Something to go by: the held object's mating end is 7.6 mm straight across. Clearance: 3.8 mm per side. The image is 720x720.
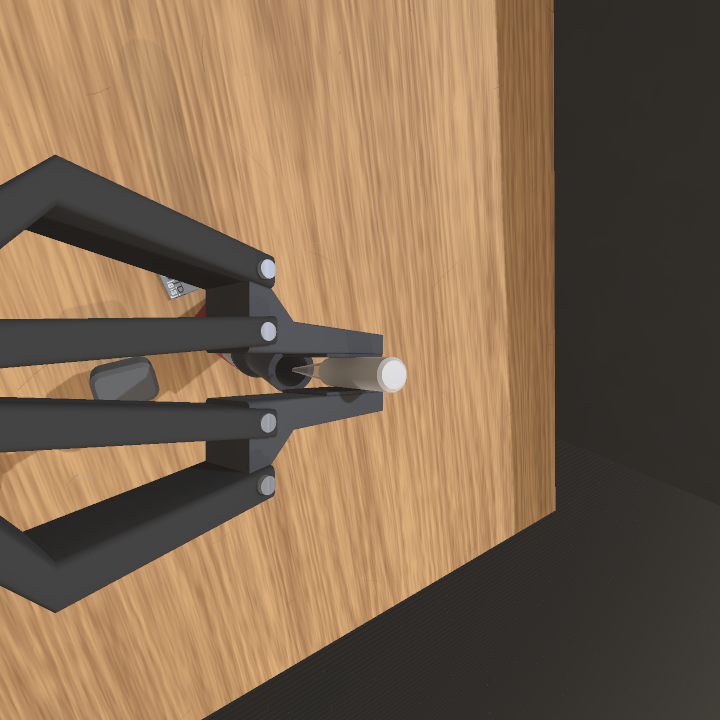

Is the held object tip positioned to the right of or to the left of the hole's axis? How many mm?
left, 2.7 mm

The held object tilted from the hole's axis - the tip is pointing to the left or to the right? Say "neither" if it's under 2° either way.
neither

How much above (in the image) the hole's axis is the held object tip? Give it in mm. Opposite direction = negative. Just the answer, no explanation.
2.6

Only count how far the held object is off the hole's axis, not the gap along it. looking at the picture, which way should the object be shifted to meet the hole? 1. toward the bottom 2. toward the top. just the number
1

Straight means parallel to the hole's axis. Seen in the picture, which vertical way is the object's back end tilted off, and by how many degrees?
Up, 12°

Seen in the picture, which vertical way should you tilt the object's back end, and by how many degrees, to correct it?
Down, 12°

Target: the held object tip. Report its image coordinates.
(293, 369)

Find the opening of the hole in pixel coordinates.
(291, 369)

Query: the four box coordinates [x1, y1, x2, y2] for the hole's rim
[275, 353, 307, 386]

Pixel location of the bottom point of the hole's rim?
(292, 386)

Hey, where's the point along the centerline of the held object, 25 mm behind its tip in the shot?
(318, 371)

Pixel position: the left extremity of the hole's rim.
(275, 372)

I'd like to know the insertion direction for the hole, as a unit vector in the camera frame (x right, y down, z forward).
[-0.49, -0.21, 0.85]

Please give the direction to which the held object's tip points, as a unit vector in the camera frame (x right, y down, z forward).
[-0.49, 0.00, 0.87]

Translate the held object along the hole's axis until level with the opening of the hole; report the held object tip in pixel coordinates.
(285, 364)

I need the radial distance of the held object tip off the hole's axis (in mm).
3.8 mm
